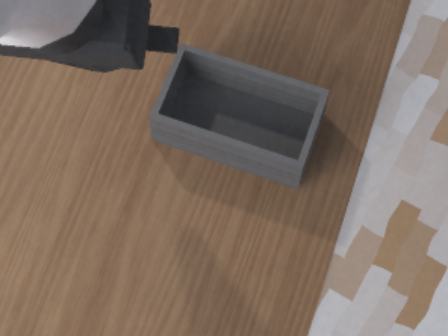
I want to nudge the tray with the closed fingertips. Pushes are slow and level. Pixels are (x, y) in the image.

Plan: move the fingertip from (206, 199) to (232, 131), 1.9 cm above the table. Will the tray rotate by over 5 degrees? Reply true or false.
false
